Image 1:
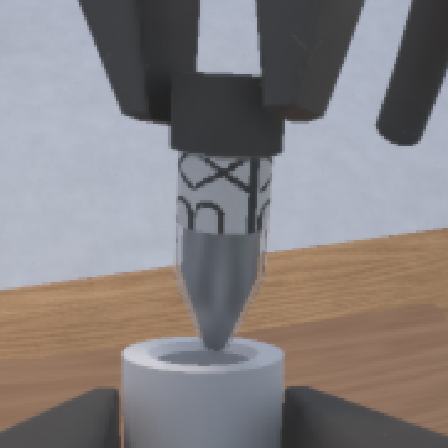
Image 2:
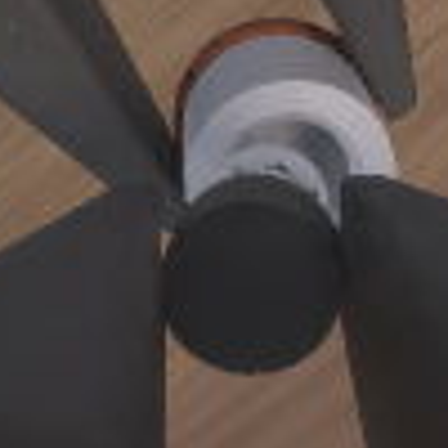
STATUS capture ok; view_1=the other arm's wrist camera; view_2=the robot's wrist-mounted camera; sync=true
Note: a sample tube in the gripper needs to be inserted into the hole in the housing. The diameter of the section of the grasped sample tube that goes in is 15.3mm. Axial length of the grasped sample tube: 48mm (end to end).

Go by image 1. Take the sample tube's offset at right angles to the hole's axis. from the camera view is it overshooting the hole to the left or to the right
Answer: to the right

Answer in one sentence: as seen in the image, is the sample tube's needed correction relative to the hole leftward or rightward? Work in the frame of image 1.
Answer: Its needed correction is leftward.

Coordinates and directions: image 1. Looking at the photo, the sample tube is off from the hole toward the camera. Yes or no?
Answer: Yes

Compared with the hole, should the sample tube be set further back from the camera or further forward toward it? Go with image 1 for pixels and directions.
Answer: Further back

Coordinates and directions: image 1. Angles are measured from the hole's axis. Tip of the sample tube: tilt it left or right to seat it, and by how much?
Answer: Right by 2.7°

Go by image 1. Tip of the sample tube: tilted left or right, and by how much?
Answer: Left by 2.7°

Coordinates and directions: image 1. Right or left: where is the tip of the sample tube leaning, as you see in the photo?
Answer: left

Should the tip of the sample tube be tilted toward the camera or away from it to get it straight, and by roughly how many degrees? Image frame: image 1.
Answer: Toward the camera, 11.3°
